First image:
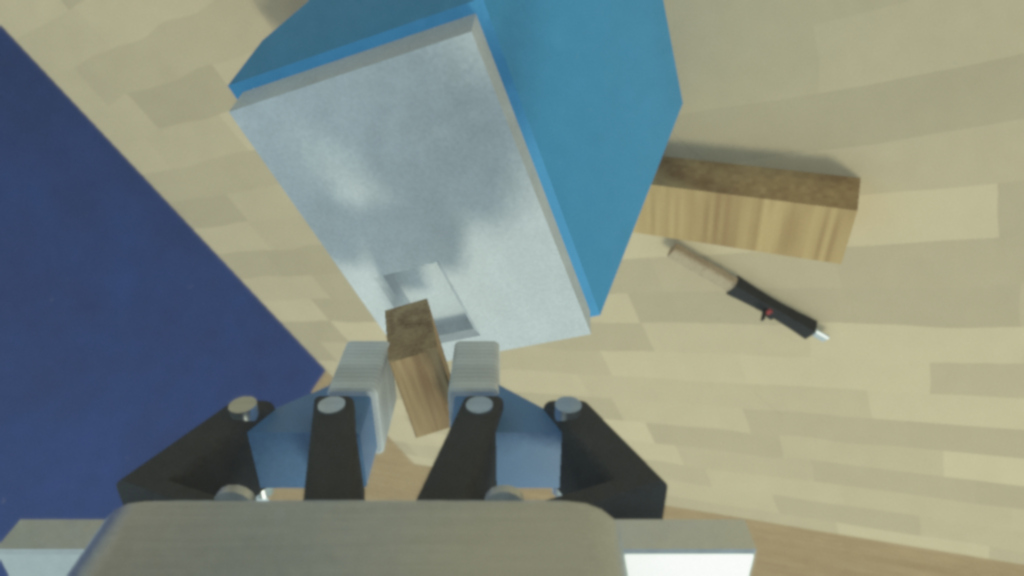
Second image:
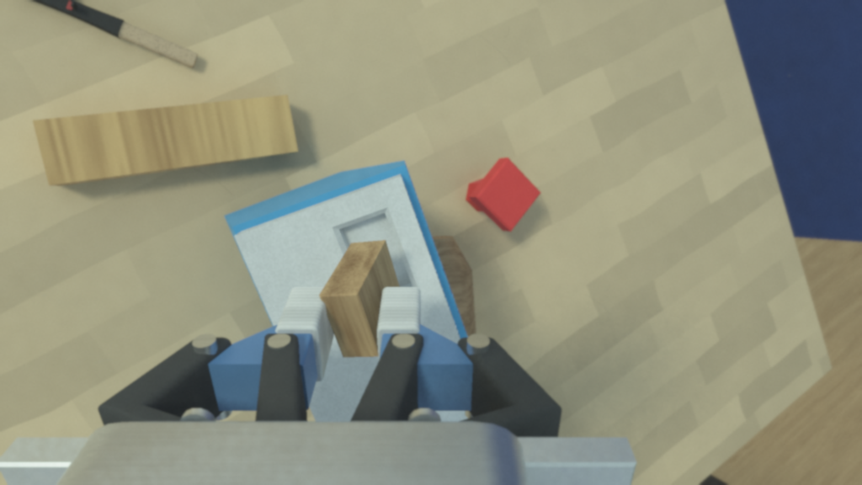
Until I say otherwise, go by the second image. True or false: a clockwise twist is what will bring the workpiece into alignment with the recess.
False
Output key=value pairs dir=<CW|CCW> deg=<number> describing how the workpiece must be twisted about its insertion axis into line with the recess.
dir=CCW deg=8
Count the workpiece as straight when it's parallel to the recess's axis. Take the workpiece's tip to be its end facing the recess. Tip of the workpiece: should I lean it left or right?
Left.
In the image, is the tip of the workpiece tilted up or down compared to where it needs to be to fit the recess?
up
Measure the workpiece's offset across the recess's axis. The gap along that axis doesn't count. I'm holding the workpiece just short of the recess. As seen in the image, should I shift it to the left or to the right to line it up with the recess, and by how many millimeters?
To the left, 1.0 mm
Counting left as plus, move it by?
1.0 mm
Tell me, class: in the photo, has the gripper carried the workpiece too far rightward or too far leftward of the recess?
It has carried it too far rightward.
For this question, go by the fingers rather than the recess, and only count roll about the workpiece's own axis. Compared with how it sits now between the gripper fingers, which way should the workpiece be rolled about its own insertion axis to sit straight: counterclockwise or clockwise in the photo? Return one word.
clockwise
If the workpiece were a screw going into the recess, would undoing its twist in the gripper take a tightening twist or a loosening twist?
It would take a tightening twist of 13 degrees.
